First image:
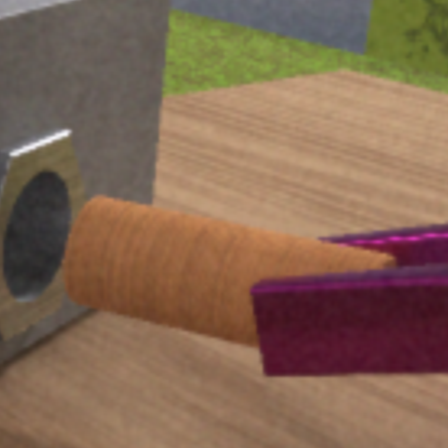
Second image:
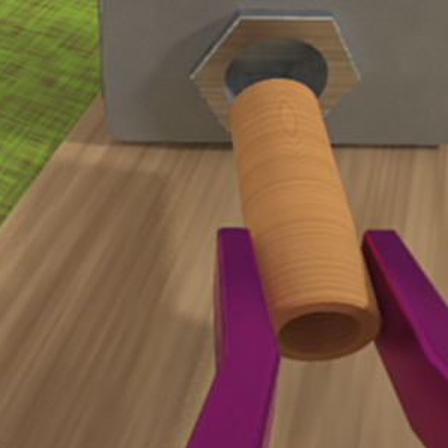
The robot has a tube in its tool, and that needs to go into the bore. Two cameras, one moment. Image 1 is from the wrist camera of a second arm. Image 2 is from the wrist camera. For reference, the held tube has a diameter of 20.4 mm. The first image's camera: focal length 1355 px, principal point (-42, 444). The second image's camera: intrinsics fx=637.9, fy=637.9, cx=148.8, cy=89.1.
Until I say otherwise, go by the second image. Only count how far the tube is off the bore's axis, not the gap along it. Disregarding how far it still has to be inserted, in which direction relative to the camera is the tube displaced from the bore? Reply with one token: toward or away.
toward

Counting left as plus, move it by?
-2 mm

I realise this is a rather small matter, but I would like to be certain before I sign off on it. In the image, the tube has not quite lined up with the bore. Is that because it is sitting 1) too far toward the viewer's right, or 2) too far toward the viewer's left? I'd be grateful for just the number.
2
